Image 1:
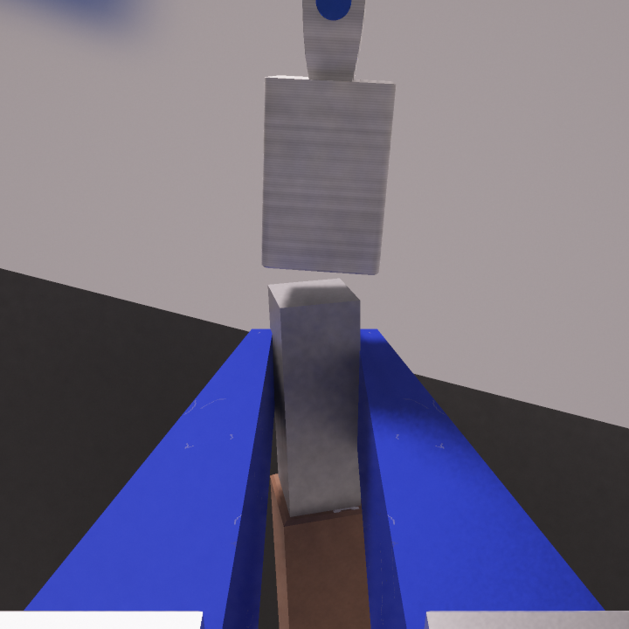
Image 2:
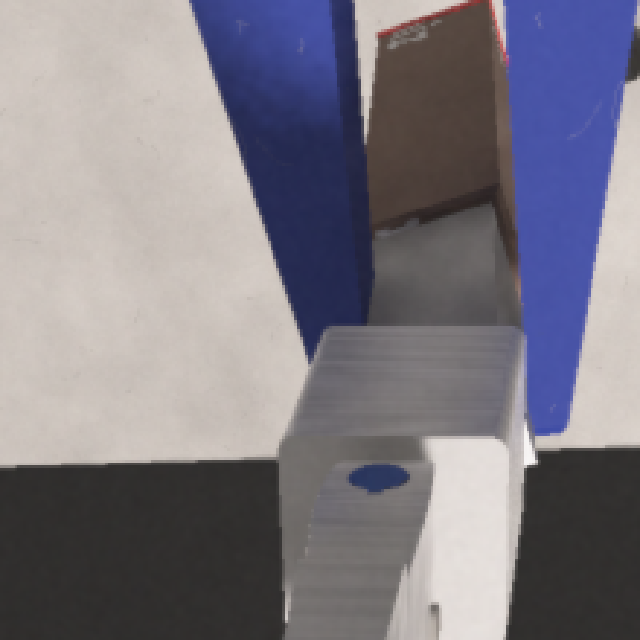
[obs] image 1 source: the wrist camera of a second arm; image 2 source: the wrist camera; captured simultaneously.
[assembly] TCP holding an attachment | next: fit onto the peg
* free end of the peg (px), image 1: [311, 292]
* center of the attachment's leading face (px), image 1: [323, 255]
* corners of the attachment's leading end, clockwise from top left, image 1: [275, 238], [377, 244], [379, 276], [259, 268]
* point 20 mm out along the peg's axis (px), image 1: [307, 159]
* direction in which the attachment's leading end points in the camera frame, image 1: [-0.05, 0.93, 0.37]
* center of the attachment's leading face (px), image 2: [423, 422]
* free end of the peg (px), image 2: [449, 420]
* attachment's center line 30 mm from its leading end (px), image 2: [385, 578]
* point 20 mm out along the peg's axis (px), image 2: [448, 520]
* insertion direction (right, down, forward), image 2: [0.07, -0.56, 0.82]
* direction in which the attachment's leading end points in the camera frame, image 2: [0.15, -0.54, 0.83]
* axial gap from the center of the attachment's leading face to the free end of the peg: 6.4 mm
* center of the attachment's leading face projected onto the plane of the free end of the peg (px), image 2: [424, 392]
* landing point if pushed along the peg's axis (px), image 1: [324, 297]

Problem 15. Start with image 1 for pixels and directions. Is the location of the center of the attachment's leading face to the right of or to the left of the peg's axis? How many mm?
right, 1.8 mm

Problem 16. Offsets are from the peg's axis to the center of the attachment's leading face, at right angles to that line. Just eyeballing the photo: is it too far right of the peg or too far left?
It's too far right.

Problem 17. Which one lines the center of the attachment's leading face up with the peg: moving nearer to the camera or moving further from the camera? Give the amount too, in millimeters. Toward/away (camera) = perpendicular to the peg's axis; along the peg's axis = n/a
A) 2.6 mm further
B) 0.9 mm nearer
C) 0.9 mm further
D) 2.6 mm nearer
A

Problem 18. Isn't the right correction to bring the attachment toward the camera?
No

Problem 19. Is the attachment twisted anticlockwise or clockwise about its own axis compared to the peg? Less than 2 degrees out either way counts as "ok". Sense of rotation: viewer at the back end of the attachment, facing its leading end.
clockwise

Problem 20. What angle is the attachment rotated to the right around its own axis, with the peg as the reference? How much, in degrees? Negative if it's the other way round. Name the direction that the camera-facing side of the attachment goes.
-16.7

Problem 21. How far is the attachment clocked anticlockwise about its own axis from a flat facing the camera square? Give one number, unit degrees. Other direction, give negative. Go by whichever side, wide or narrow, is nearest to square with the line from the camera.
-2.7

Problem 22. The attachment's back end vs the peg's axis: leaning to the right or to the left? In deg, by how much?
right, 4.4 degrees

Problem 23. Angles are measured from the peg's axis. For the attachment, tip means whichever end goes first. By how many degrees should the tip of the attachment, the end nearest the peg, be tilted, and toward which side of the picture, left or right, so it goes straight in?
4.4° to the right

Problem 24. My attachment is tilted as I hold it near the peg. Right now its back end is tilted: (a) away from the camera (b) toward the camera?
b
